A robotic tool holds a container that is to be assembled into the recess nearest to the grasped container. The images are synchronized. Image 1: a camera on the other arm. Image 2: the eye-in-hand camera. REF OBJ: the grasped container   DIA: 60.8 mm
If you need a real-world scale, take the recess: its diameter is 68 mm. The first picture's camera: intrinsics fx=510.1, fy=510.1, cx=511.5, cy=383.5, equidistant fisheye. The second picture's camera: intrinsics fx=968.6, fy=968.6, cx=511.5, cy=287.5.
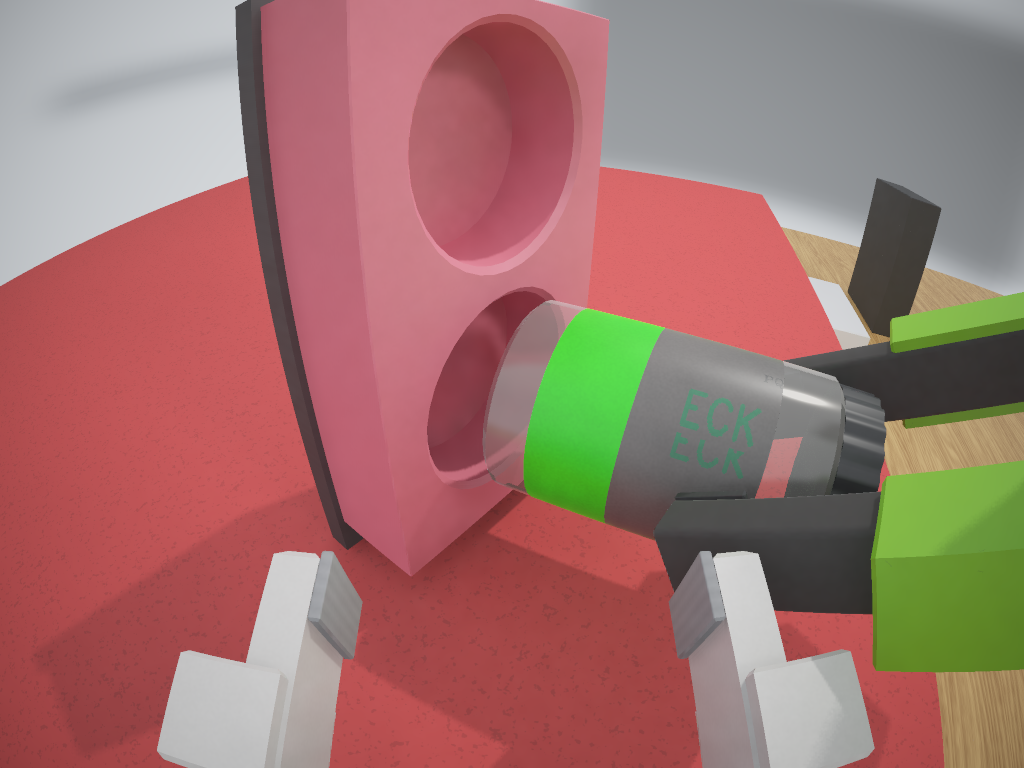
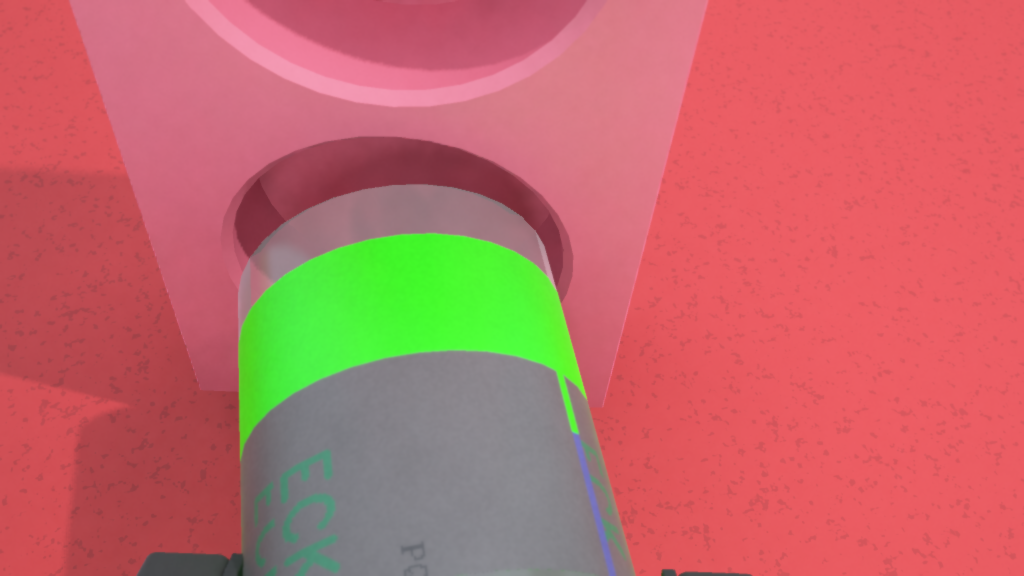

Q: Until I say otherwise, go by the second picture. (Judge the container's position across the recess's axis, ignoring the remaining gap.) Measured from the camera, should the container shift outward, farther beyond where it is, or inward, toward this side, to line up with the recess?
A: Outward
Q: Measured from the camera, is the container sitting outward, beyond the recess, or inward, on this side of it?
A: Inward
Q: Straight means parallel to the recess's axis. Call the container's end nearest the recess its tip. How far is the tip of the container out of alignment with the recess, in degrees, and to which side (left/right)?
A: 11 degrees, left
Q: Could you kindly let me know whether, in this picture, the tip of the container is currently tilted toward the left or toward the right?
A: The tip is tilted toward the left.
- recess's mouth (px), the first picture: (505, 392)
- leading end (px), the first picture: (526, 392)
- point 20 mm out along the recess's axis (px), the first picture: (555, 416)
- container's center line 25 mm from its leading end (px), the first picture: (600, 414)
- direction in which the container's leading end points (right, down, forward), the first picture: [-0.89, -0.27, 0.37]
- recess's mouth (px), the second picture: (399, 267)
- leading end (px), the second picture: (397, 287)
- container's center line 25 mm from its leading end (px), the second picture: (412, 392)
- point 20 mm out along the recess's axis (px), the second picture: (390, 345)
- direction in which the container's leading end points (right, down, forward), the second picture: [-0.19, -0.77, 0.61]
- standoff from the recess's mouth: 8.3 mm
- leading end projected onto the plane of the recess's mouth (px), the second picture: (400, 255)
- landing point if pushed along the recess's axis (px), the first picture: (506, 382)
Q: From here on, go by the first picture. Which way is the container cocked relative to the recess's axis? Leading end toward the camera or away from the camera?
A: toward
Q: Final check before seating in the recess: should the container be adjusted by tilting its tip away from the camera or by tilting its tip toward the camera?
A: It should be adjusted by tilting its tip 9° away from the camera.
